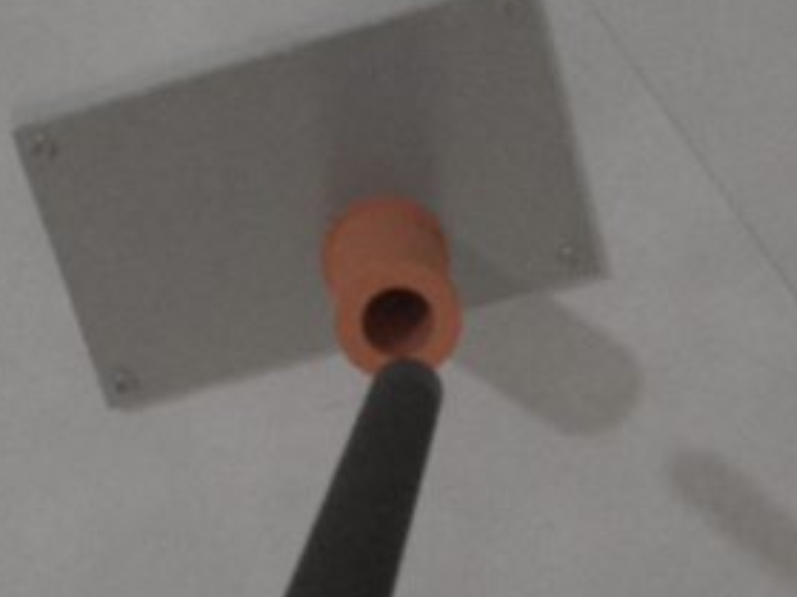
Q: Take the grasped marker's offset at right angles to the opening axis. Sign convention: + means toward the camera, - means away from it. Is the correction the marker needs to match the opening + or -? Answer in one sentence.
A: The correction is +.
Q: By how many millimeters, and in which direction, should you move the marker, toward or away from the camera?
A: 4 mm toward the camera
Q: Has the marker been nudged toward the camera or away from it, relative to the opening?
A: Away from it
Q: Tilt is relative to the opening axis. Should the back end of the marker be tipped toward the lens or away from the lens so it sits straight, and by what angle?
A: Away from the lens, 3°
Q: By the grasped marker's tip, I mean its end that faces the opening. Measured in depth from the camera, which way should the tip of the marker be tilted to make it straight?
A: Toward the camera
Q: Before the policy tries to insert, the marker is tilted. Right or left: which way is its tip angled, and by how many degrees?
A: Right, 10 degrees
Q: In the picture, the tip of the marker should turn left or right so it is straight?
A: left
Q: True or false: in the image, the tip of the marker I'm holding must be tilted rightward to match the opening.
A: False
